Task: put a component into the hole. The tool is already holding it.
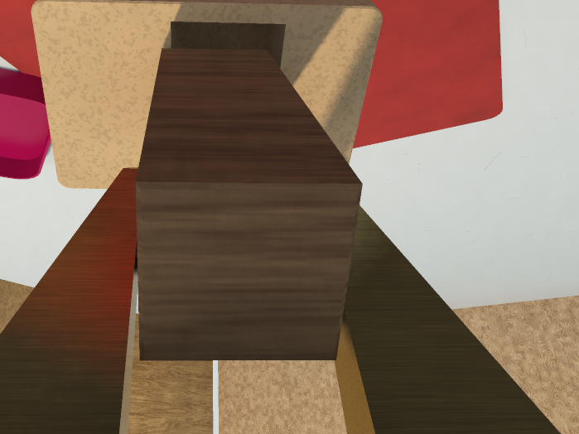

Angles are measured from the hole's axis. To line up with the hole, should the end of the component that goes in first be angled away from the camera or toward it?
toward
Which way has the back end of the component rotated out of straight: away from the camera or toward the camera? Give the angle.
Toward the camera, 13°
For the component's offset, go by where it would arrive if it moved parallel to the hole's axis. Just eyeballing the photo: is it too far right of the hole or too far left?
It's too far left.
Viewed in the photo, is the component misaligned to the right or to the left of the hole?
Left
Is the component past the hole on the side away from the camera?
Yes
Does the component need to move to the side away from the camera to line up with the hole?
No
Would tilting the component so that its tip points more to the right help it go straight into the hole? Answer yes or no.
yes
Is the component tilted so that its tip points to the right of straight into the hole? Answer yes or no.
no
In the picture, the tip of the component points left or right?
left
